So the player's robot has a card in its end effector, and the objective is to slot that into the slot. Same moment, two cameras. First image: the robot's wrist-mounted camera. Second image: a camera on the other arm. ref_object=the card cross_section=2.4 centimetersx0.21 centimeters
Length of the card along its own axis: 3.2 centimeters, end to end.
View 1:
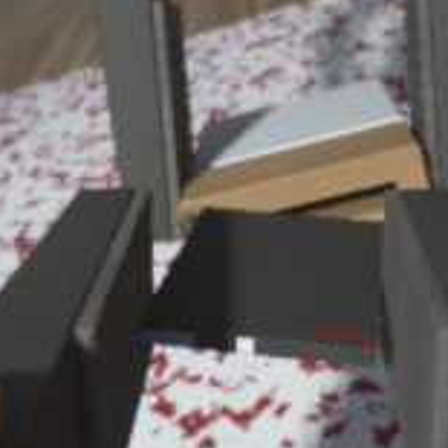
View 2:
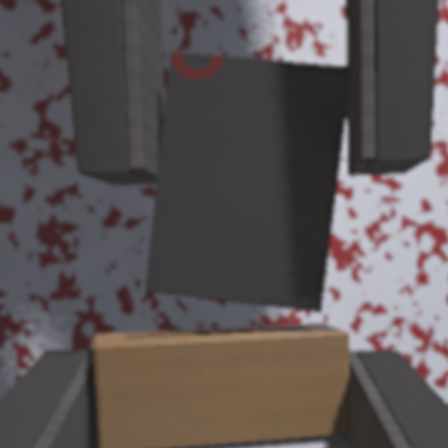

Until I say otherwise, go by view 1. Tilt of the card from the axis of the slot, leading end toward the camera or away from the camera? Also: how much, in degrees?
toward, 2°

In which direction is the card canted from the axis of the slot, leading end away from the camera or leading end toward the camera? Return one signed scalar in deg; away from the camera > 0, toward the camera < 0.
-2

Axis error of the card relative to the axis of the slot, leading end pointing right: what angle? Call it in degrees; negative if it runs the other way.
8

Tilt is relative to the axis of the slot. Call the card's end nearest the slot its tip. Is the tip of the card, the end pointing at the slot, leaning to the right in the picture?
Yes

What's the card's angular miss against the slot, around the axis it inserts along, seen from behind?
17 degrees clockwise

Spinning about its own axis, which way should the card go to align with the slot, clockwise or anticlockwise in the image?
It should go anticlockwise.

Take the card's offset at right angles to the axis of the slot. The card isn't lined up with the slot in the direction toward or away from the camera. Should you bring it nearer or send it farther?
Farther

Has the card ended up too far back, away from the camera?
No

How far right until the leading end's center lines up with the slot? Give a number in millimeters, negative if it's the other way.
2.1

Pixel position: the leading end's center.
(293, 220)

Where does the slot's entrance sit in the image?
(308, 215)

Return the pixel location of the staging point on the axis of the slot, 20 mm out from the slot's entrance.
(315, 274)

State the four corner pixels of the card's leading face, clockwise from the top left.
(204, 205), (384, 221), (383, 236), (203, 220)

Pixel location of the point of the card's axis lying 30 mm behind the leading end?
(257, 336)

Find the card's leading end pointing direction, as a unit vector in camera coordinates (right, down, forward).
[0.14, -0.32, 0.94]

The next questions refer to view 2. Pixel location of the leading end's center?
(232, 302)

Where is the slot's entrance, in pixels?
(218, 332)

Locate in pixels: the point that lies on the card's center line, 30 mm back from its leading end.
(259, 76)

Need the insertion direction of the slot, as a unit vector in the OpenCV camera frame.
[0.03, 0.99, 0.11]

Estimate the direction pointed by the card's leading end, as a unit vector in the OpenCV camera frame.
[-0.12, 0.99, 0.07]

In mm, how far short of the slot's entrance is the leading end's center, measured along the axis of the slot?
4.2 mm

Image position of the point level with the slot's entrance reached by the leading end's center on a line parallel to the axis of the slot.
(233, 333)

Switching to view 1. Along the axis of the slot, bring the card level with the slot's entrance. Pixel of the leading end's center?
(292, 209)
